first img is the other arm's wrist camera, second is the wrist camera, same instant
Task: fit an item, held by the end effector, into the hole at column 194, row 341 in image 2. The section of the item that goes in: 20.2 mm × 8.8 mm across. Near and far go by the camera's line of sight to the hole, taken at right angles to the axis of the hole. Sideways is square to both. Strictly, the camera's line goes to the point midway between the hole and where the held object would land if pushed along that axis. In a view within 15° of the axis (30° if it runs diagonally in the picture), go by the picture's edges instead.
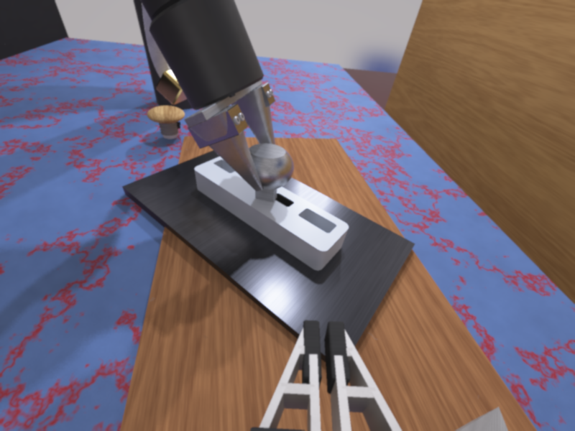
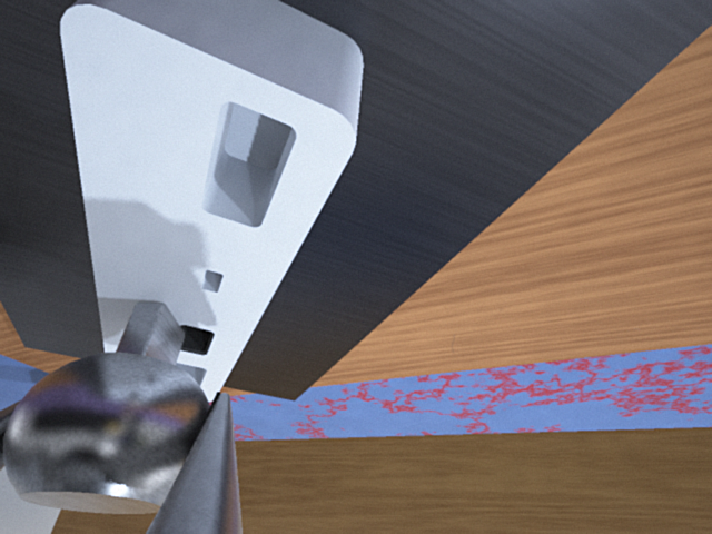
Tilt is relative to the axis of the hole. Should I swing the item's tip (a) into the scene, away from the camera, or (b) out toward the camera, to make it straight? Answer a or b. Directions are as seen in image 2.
b
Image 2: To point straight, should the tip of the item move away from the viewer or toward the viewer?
toward
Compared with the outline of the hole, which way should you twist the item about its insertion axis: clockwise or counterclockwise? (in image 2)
Twist it clockwise.
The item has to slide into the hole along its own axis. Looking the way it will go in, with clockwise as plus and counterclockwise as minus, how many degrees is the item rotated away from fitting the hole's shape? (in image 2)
-25°
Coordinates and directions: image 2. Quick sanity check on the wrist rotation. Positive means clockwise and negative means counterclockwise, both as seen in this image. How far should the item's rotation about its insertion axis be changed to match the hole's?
25°
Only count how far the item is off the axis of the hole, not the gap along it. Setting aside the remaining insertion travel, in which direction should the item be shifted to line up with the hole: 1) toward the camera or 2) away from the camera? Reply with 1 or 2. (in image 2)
2
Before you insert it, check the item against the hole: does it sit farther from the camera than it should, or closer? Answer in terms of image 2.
Closer
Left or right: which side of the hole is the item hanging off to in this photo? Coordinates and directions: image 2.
left
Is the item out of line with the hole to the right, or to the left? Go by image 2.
left
